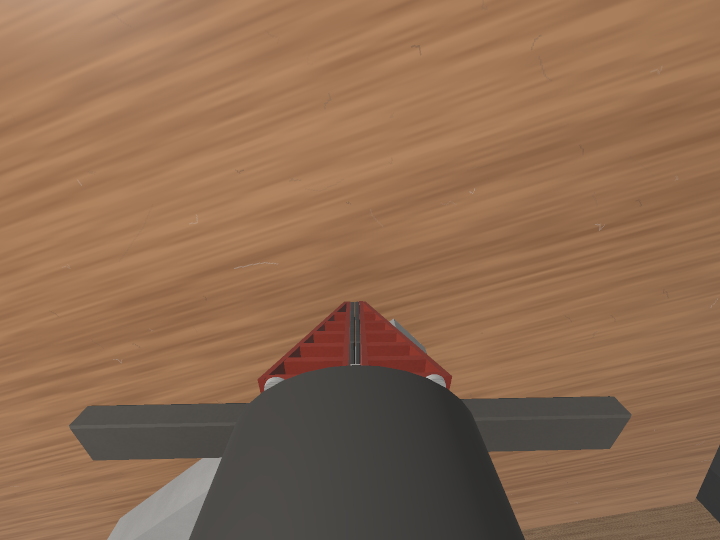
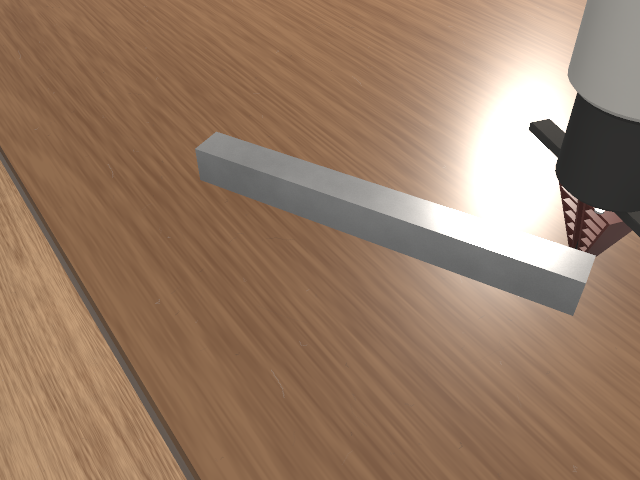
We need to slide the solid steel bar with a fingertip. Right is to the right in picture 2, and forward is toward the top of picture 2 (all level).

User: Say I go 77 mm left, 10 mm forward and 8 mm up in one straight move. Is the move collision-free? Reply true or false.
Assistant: false
